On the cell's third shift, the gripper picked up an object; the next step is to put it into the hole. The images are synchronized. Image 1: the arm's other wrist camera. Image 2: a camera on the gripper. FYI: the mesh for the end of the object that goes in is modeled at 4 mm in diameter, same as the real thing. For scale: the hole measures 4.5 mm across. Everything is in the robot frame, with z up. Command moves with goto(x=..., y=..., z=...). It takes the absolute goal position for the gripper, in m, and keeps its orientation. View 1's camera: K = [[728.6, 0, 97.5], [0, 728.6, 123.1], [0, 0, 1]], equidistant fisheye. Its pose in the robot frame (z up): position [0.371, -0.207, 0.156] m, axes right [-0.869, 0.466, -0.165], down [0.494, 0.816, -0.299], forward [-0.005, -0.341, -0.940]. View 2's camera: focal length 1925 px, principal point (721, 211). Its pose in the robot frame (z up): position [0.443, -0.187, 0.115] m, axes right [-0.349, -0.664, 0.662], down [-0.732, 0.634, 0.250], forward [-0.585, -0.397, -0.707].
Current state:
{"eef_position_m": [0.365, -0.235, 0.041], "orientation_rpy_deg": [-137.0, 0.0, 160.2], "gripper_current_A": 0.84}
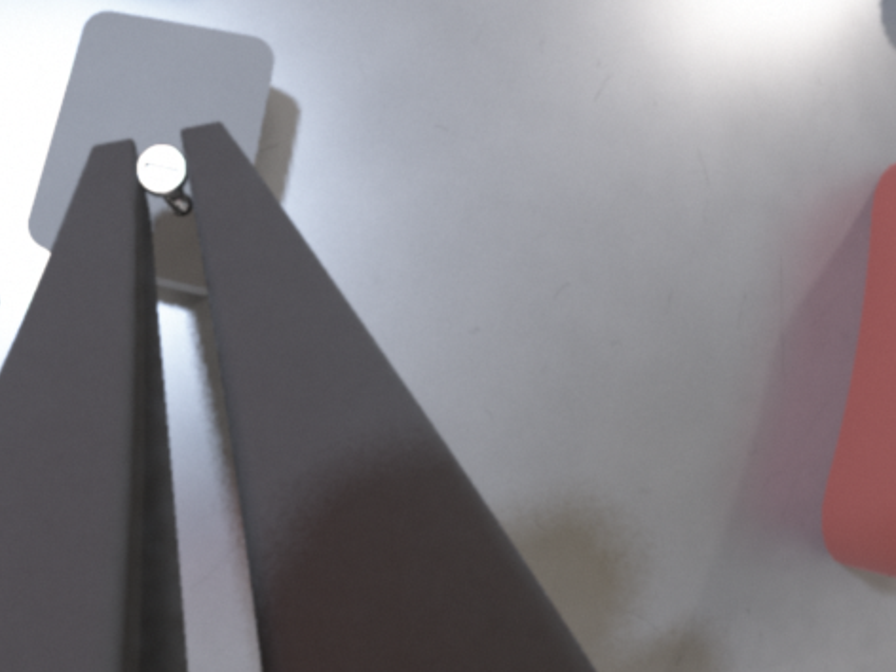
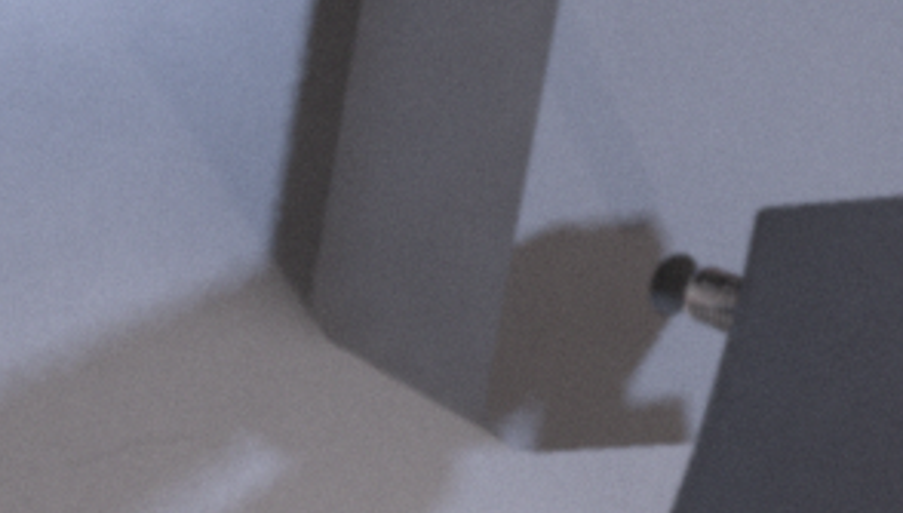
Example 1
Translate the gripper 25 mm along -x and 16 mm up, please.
goto(x=0.340, y=-0.235, z=0.057)
